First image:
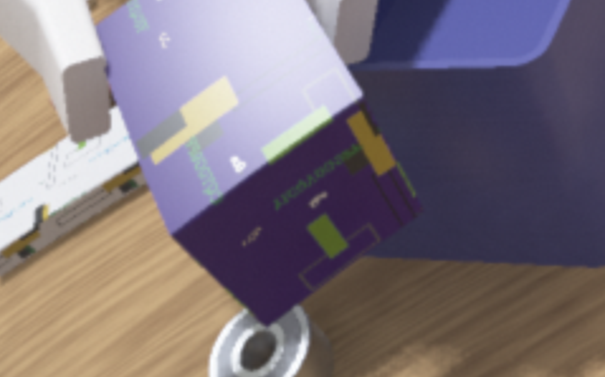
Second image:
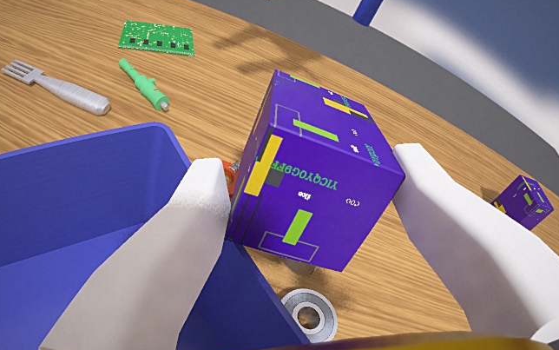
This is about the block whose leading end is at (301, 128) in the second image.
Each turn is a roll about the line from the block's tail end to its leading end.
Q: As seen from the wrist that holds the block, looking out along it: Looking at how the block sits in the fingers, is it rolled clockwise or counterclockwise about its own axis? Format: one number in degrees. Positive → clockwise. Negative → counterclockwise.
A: 27
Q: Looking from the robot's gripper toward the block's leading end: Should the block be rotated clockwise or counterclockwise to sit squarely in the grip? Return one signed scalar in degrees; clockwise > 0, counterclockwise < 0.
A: -27
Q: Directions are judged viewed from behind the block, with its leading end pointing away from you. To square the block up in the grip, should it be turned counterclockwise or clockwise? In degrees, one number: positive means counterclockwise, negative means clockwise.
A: 27
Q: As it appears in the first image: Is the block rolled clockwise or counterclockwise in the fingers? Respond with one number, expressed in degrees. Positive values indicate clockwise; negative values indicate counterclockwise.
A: -27
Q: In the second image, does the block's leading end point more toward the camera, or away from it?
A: away
